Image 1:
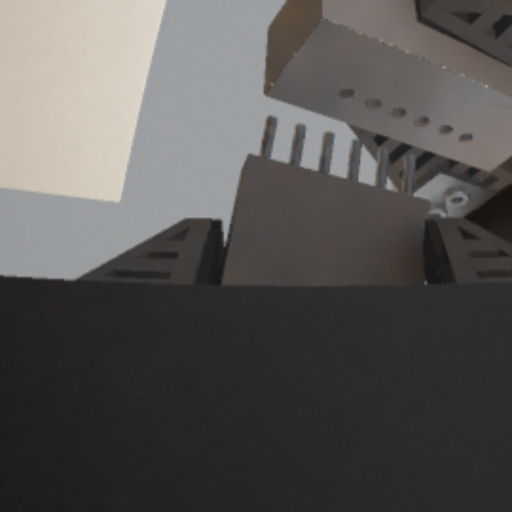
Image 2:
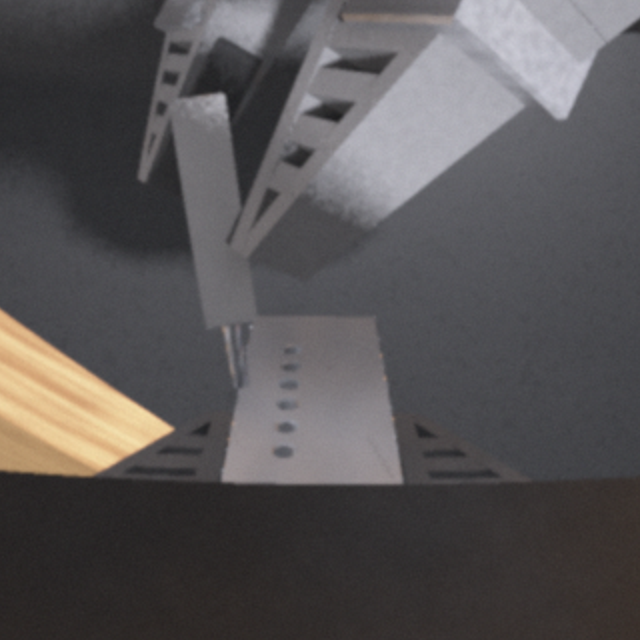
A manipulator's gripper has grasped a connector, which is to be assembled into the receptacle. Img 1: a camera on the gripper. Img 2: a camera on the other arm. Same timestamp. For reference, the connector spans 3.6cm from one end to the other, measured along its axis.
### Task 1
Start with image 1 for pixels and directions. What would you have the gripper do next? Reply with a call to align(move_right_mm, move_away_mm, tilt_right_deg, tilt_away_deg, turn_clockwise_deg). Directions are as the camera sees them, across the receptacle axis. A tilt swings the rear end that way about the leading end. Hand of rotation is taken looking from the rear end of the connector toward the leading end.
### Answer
align(11.8, -1.7, 8, -3, 12)
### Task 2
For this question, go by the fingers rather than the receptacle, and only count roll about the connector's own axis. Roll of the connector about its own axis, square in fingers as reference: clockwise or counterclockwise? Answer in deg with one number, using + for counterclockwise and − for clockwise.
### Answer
-17
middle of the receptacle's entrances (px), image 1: (409, 117)
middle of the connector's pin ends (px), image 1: (342, 138)
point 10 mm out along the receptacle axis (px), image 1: (414, 166)
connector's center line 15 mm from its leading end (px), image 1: (332, 216)
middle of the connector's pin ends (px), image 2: (233, 348)
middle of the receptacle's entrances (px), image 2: (288, 393)
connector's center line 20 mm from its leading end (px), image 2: (211, 211)
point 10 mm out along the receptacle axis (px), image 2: (287, 326)
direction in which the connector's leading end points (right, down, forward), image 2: [0.12, 0.92, 0.37]
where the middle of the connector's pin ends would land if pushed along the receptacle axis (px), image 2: (234, 361)
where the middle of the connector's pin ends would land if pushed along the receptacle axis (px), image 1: (342, 127)
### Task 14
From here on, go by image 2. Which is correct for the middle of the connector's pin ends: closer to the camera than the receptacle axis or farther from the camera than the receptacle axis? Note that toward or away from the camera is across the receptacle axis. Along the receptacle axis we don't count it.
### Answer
farther
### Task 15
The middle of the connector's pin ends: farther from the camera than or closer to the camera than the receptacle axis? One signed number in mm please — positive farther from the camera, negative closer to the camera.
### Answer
9
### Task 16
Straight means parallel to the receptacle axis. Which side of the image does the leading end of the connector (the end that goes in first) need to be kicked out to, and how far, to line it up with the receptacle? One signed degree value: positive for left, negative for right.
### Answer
6°
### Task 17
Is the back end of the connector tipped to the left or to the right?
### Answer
left
